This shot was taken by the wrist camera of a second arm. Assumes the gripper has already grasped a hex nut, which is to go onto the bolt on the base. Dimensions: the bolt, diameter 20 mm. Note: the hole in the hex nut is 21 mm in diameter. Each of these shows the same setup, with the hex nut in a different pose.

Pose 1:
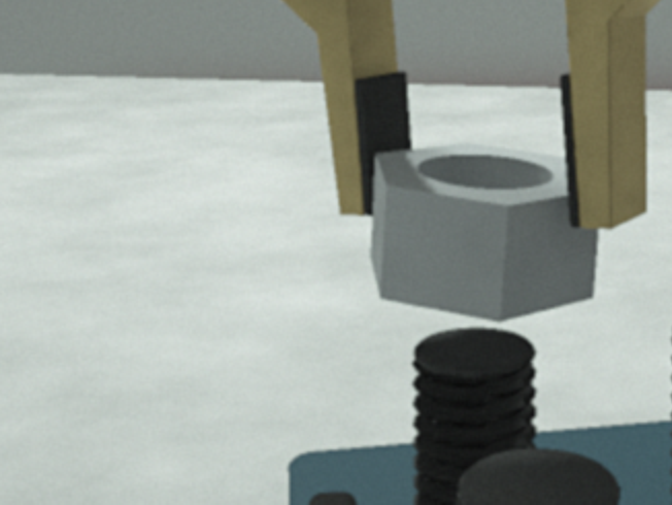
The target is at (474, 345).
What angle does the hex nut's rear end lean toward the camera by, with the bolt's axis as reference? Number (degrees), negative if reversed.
3
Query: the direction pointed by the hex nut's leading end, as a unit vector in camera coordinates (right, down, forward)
[-0.07, 0.99, 0.12]

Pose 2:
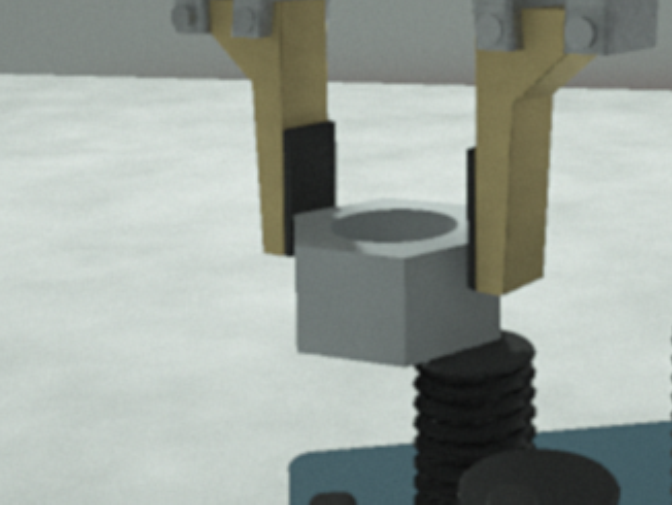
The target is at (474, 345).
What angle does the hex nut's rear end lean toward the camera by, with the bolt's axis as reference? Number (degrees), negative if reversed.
1
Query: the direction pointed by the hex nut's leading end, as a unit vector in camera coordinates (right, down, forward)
[0.00, 1.00, 0.09]

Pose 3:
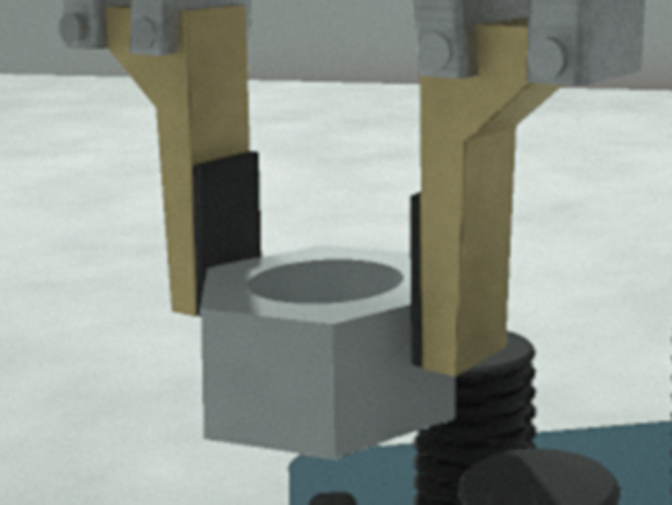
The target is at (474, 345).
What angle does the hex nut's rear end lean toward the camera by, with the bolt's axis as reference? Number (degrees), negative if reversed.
0
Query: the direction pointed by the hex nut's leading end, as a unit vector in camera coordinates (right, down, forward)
[0.00, 1.00, 0.07]

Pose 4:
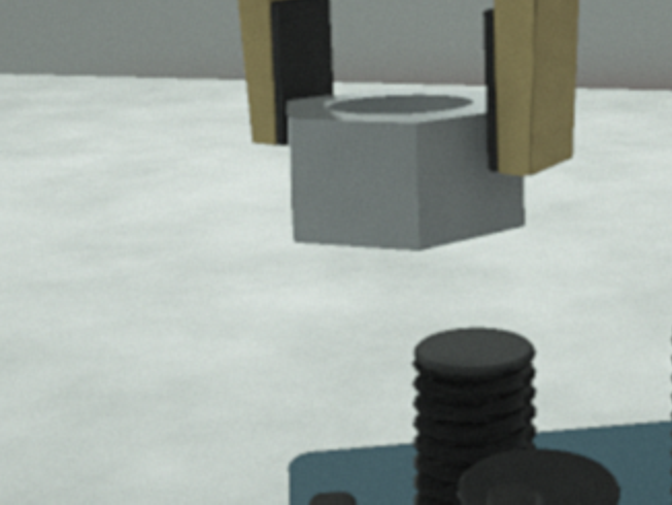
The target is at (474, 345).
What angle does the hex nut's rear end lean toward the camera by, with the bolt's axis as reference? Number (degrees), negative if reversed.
-1
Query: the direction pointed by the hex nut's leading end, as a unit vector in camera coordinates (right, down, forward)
[0.02, 1.00, 0.06]

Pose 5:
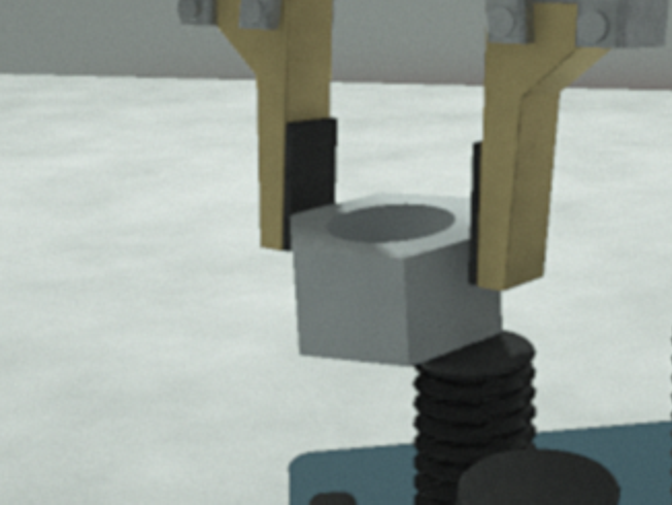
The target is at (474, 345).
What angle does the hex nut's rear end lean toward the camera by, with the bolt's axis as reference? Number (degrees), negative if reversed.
3
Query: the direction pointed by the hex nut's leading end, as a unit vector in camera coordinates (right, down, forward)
[0.04, 0.99, 0.13]

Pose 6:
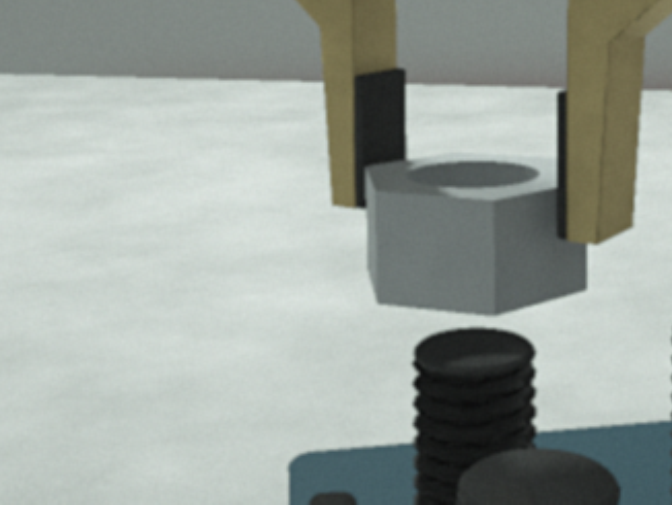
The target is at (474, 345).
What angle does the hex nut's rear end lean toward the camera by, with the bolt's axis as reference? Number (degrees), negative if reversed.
0
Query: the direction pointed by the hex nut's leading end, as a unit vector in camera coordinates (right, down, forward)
[0.00, 1.00, 0.07]

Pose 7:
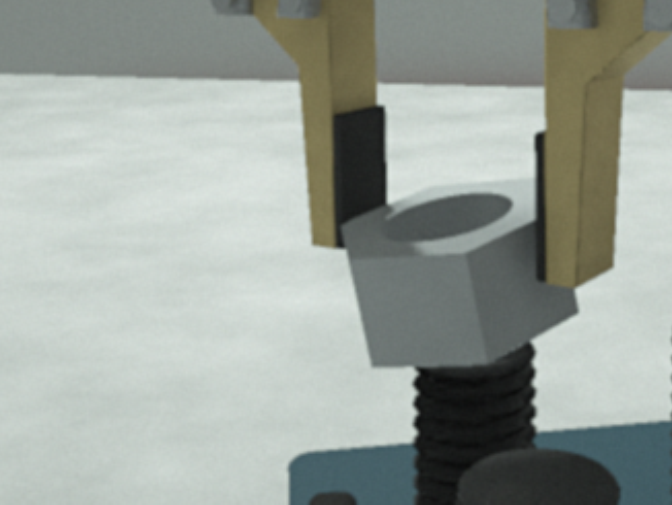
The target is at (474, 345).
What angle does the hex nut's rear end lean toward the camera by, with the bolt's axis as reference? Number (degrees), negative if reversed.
4
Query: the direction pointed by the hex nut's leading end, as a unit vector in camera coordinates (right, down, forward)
[0.19, 0.97, 0.15]

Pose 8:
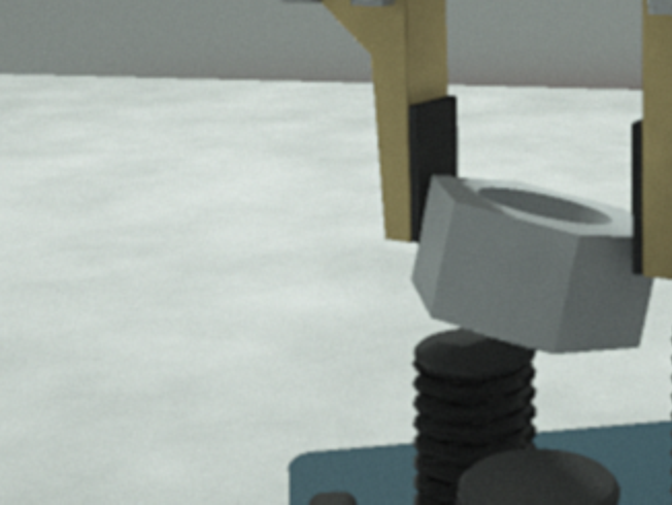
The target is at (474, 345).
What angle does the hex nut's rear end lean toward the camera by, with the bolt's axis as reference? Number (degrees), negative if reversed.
-3
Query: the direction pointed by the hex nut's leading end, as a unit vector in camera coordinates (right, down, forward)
[-0.21, 0.98, 0.01]
